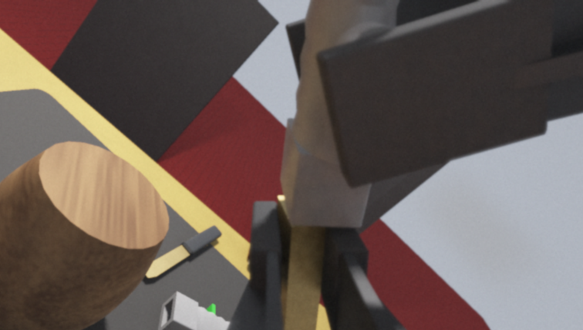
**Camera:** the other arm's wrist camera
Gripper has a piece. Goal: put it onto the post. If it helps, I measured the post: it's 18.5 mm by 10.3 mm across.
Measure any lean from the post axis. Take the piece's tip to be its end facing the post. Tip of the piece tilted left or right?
Left

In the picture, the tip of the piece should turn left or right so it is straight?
right

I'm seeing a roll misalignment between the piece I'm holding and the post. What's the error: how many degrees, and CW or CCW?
6.7° CW

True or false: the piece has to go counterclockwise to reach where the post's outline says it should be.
True.

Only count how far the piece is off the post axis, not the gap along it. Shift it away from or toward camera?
Away

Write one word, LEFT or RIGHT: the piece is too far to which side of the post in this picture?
RIGHT

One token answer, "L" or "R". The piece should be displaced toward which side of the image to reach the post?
L
